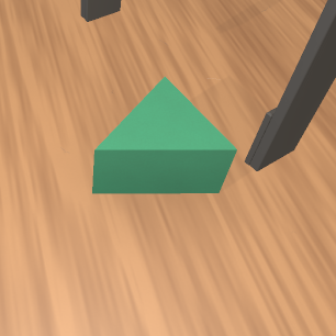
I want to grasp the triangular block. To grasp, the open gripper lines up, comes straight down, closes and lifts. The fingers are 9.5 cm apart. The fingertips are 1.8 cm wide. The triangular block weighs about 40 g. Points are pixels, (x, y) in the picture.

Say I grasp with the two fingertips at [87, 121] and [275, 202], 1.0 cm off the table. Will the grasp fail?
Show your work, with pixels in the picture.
Way in: clear.
The fingers overlap it by 2.0 cm from their tips.
Width at the pads: 4.8 cm
Once gripped, the pads press on it head-on.
Weight: about 40 g
Center of mass: [160, 146], 0.8 cm horizontally from the middle of where it's gripped
The pads can hold that.
Answer: No
